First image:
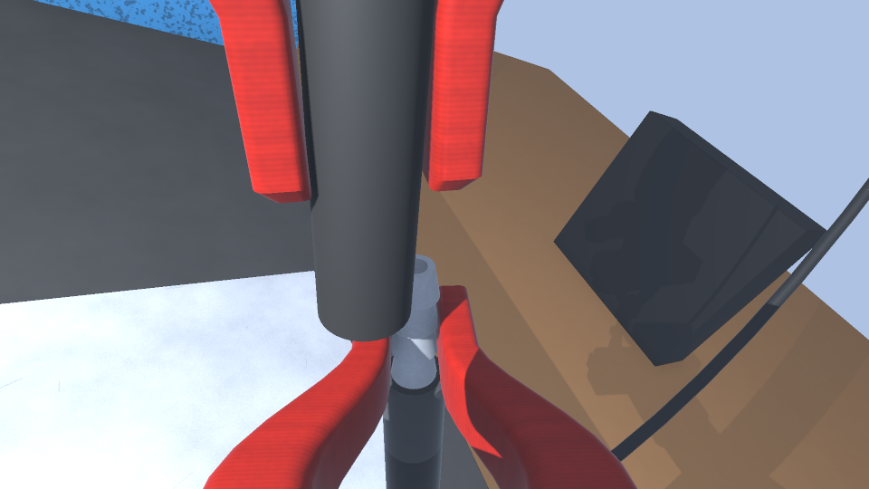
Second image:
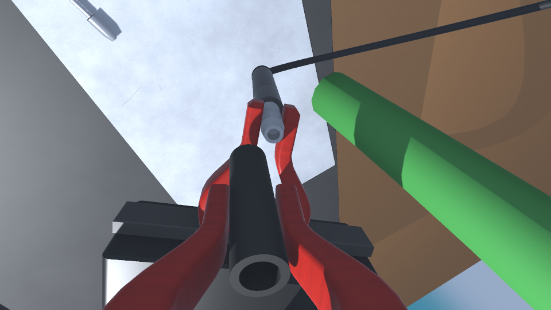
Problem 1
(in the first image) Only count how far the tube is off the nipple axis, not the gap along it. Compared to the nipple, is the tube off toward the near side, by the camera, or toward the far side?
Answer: Toward the near side, 10.5 mm.
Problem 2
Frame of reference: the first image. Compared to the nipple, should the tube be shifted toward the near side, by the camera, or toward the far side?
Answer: Toward the far side, 10.5 mm.
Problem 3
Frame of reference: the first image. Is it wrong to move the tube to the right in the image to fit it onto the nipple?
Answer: No
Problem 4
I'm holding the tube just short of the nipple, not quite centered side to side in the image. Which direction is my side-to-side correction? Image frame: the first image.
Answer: Rightward.
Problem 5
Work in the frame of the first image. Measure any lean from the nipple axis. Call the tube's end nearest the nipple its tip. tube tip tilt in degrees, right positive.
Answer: -3
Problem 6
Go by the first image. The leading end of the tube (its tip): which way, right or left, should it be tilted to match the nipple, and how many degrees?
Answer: Right, 3°
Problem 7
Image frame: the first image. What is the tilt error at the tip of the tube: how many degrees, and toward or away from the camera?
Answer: 2° away from the camera
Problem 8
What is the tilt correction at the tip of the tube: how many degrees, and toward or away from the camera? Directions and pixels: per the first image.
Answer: 2° toward the camera
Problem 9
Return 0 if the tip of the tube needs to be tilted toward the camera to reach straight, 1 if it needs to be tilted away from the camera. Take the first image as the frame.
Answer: 0
